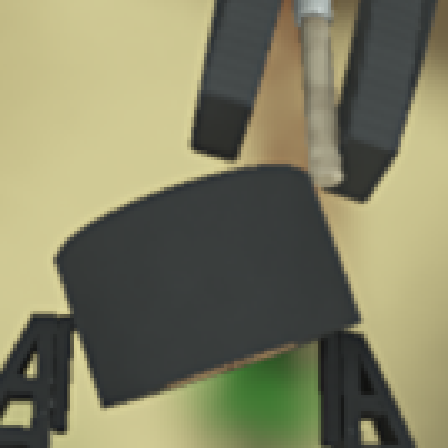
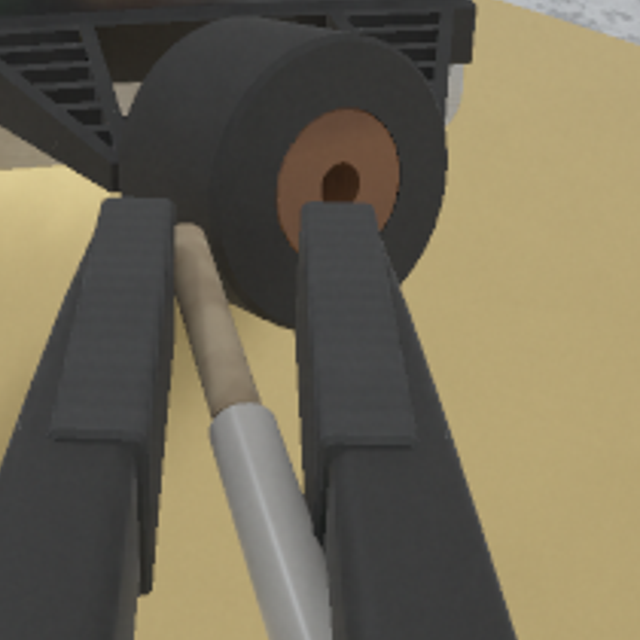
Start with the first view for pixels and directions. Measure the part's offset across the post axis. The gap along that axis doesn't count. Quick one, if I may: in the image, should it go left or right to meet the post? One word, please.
right
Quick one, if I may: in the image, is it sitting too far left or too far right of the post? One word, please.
left
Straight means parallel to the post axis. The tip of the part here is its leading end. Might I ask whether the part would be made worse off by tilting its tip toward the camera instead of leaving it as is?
Yes
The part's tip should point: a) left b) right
b
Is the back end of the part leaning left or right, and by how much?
Right, 19.3°
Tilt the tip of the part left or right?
Right
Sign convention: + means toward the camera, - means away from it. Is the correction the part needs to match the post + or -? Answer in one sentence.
The correction is -.
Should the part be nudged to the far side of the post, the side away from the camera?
Yes
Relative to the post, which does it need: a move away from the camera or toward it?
away
